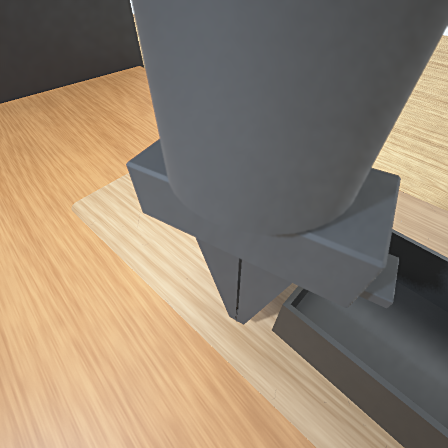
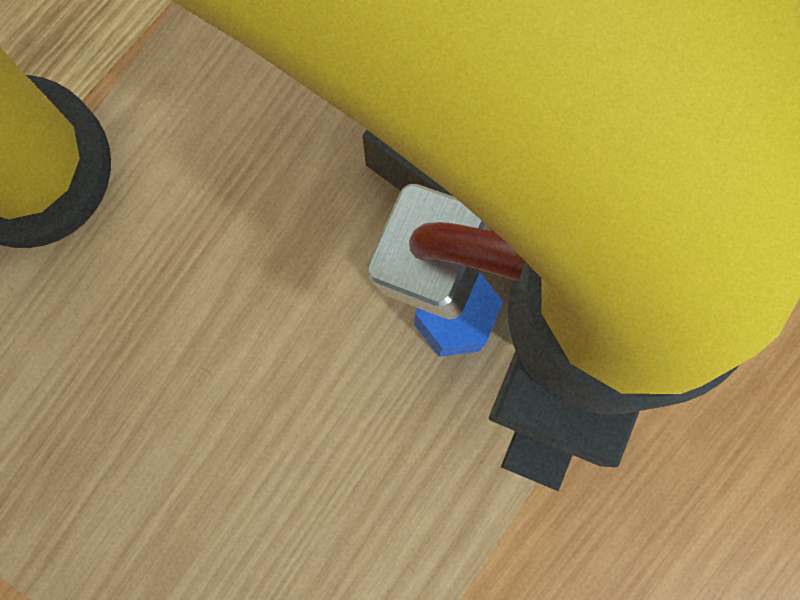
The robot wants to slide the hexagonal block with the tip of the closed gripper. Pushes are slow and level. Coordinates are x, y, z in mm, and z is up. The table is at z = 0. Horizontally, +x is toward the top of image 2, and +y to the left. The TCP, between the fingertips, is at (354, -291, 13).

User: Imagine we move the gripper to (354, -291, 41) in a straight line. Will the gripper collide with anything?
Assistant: No.
